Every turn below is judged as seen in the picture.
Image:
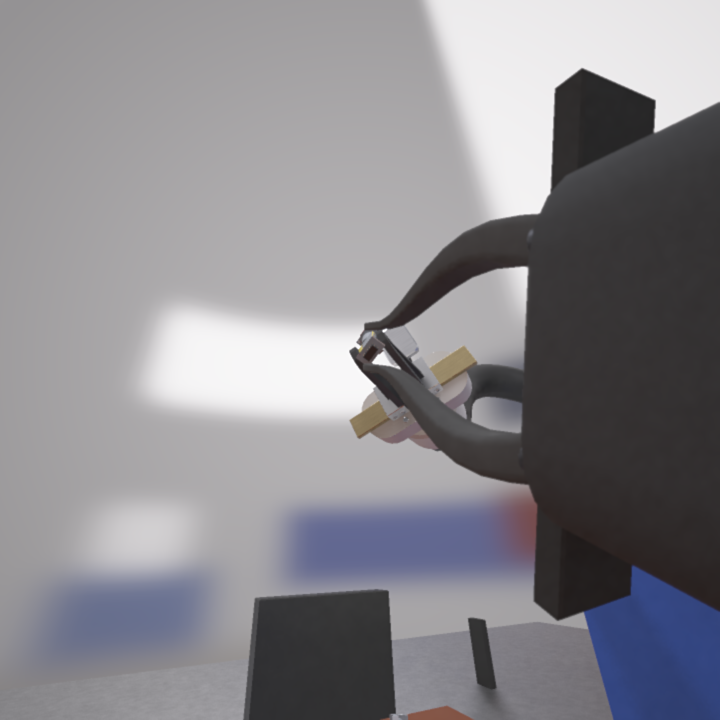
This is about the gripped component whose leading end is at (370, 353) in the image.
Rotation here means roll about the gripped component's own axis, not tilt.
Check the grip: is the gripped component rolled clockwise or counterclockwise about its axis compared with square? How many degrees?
counterclockwise, 19°
